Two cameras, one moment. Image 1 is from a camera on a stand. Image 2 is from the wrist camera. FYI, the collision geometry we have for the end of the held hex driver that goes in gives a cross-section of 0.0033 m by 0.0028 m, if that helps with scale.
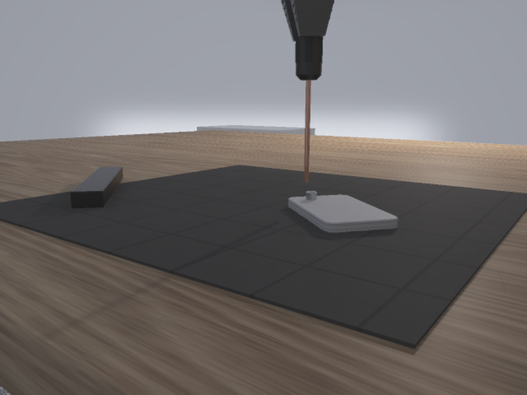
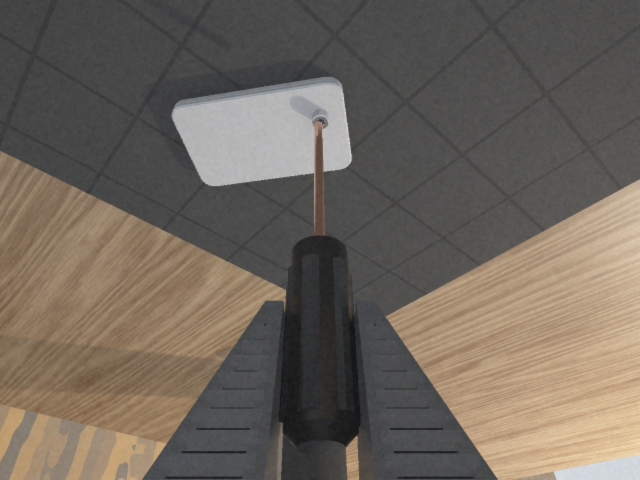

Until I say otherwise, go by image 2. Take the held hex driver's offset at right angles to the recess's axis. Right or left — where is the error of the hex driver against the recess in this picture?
Left

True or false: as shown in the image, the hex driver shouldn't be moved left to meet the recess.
True

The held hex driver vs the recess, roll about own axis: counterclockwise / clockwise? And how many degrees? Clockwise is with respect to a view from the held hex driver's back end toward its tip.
Hard to tell from this view: somewhere between 14 deg clockwise and 19 deg counterclockwise. I'd look again from closer, or from another side.

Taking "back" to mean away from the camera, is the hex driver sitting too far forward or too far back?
too far forward

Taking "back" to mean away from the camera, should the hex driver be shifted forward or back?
back
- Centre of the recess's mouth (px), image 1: [311, 191]
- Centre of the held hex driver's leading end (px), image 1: [306, 181]
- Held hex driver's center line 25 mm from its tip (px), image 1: [307, 142]
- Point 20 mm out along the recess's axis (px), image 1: [312, 160]
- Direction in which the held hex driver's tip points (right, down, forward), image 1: [0.00, 0.98, 0.19]
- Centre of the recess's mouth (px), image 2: [320, 122]
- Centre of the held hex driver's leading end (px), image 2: [318, 124]
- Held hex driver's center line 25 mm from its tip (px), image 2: [318, 164]
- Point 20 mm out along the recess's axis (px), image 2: [320, 152]
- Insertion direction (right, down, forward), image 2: [-0.01, -0.74, 0.67]
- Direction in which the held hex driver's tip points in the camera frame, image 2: [-0.01, -0.74, 0.67]
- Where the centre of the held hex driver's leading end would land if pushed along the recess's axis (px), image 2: [318, 115]
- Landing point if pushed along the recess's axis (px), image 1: [306, 192]
